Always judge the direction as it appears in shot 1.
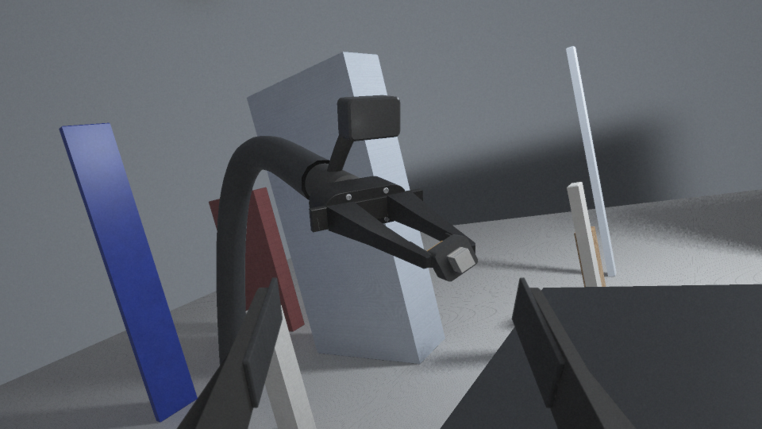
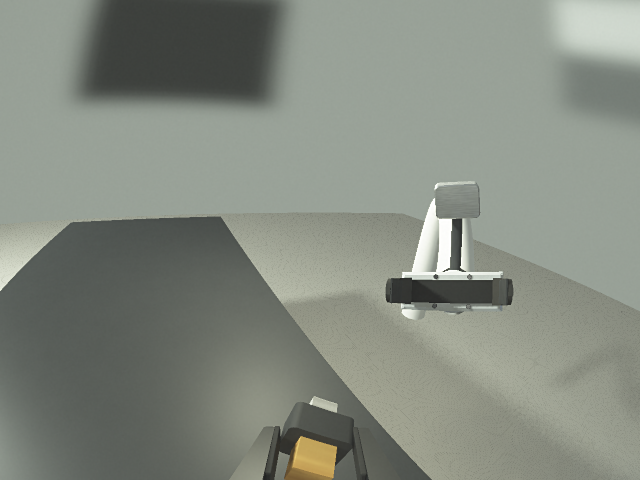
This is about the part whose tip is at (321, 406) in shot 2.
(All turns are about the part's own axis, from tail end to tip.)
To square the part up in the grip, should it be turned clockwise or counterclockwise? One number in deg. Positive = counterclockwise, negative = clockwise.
-20
